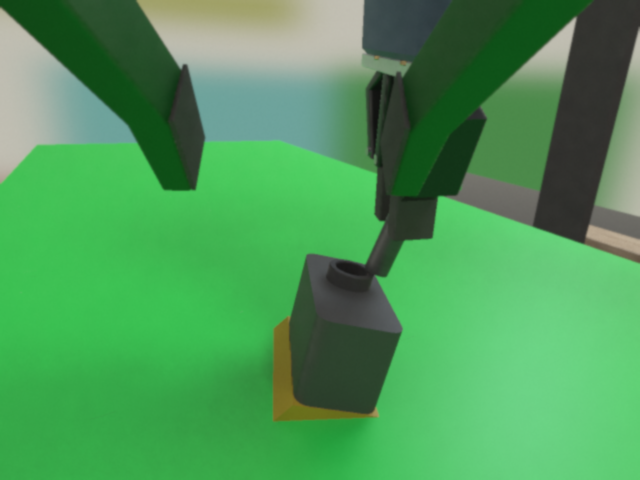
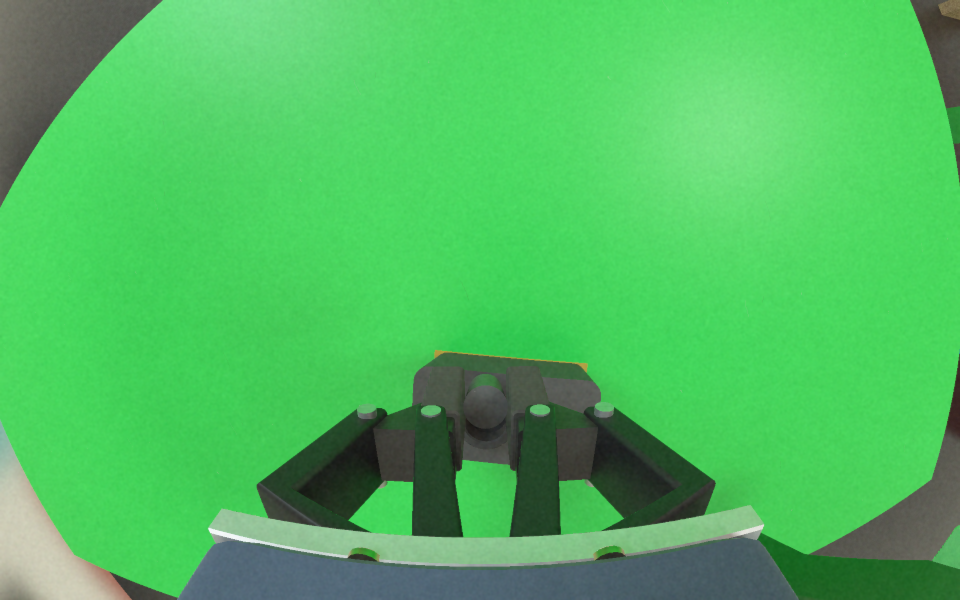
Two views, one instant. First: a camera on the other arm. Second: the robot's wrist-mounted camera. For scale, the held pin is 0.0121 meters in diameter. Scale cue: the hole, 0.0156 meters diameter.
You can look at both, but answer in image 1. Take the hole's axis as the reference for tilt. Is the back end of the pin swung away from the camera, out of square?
No
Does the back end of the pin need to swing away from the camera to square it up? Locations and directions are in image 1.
Yes
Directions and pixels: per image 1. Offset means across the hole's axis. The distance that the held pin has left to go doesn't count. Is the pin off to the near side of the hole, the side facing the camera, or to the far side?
far
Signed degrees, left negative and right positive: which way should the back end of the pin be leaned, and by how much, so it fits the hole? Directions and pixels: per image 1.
-7°
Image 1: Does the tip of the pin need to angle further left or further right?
Further right
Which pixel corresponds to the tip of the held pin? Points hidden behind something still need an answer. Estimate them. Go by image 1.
(376, 270)
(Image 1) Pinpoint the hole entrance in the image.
(351, 268)
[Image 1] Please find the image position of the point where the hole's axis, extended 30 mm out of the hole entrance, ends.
(369, 209)
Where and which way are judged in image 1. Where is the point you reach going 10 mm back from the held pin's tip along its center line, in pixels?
(384, 252)
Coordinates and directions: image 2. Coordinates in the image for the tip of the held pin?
(485, 390)
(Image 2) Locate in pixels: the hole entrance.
(485, 422)
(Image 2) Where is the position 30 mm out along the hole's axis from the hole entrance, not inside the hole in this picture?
(476, 451)
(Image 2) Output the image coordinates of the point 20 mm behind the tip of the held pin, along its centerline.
(485, 398)
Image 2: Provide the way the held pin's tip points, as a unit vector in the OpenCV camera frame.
[0.00, 0.07, 1.00]
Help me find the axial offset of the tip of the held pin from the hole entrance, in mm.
1.0 mm
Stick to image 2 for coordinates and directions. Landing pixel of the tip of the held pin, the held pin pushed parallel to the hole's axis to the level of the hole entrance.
(485, 389)
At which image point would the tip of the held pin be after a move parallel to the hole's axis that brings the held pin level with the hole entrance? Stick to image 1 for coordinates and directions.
(375, 272)
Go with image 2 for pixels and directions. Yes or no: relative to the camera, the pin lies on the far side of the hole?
No
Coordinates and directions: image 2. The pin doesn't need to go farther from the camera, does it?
Yes, it does.
